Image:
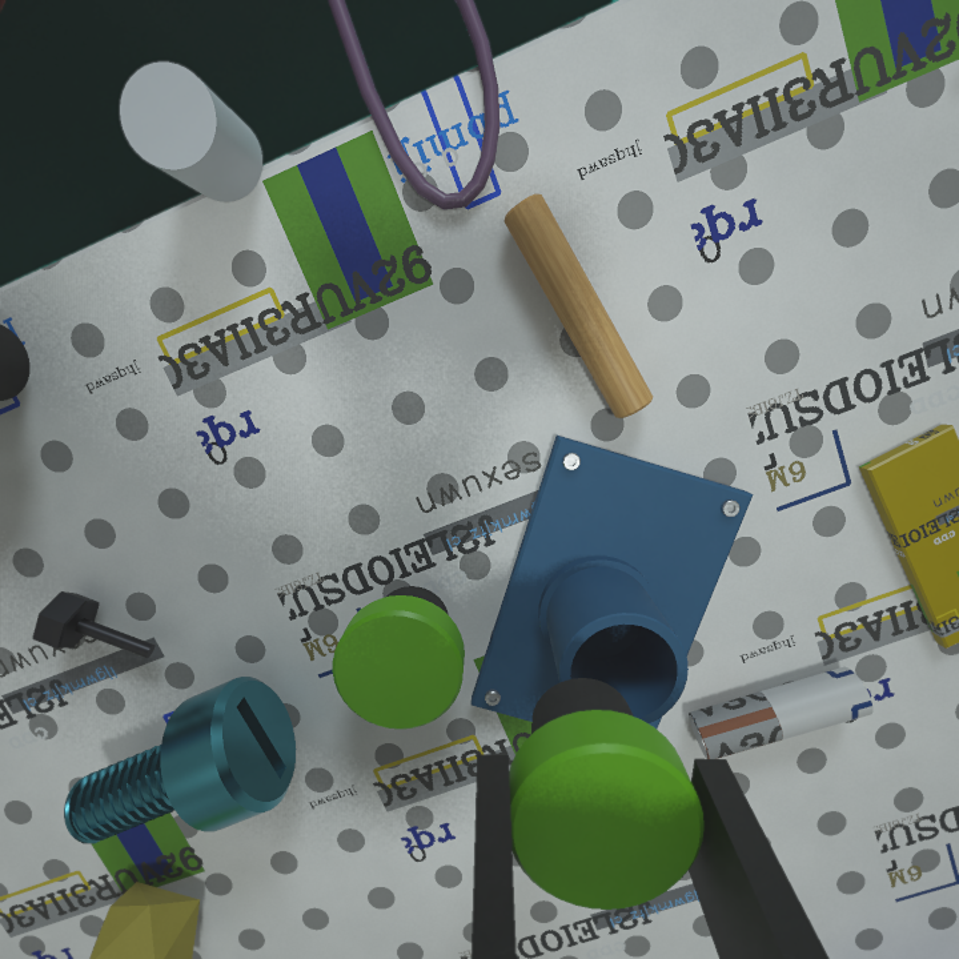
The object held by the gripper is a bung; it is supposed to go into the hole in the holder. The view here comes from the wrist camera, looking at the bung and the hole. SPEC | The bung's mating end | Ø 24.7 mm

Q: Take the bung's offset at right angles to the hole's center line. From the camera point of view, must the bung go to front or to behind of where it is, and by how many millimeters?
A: To front, 3.9 mm
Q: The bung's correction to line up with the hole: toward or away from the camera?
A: Toward
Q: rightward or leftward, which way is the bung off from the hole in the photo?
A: leftward
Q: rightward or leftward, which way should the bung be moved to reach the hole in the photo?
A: rightward
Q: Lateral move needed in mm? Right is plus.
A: 13.0 mm
